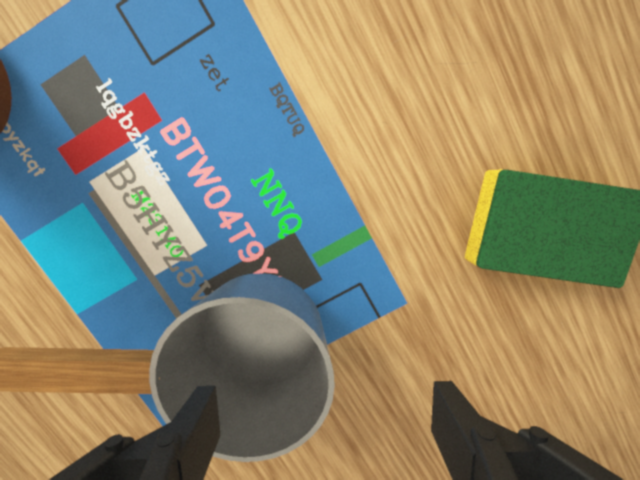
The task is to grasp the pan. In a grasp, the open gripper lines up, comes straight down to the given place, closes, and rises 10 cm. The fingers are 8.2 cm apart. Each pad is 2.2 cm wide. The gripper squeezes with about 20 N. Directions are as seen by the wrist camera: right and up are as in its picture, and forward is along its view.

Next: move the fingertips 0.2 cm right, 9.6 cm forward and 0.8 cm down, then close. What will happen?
It's held firmly, and lifts cleanly.

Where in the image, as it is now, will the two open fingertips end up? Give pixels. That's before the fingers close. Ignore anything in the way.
(265, 348) and (385, 345)

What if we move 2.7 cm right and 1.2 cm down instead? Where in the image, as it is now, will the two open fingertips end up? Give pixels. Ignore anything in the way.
(289, 441) and (503, 437)

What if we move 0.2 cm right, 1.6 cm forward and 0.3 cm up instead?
(234, 385) and (424, 381)

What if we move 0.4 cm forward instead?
(221, 405) and (428, 401)

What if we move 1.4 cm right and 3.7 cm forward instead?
(269, 371) and (434, 368)

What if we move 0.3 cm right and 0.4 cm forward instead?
(229, 406) and (437, 402)

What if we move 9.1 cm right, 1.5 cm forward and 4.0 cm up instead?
(440, 300) and (631, 296)

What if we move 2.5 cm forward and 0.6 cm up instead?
(235, 369) and (413, 365)
